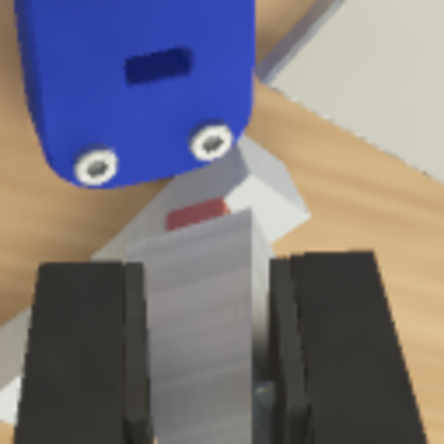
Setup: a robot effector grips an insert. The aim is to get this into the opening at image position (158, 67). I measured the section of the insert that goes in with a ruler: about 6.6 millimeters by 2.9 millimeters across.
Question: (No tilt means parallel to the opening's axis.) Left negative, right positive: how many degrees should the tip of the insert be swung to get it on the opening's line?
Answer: -14°
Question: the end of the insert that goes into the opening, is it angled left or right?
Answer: right
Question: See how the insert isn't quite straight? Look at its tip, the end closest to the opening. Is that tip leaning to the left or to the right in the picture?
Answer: Right
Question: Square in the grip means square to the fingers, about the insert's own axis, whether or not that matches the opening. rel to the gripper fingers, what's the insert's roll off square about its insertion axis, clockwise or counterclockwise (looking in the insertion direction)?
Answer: counterclockwise
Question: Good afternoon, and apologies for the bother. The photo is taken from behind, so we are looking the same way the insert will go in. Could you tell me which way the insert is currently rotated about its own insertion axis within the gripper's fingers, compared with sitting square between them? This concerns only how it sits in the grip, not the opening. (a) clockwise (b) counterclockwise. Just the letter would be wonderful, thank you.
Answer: b
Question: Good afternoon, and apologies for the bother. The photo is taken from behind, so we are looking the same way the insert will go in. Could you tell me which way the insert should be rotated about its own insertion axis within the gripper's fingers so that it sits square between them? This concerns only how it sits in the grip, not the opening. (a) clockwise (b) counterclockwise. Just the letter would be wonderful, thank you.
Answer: a
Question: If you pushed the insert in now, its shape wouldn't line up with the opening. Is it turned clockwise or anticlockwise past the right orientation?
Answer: It's turned anticlockwise past it.
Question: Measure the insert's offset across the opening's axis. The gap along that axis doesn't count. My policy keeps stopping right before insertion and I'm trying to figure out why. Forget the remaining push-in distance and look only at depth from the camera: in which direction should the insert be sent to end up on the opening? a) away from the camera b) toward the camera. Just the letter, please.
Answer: b
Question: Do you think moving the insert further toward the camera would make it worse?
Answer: No
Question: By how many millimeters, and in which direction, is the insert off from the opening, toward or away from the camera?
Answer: 9 mm away from the camera
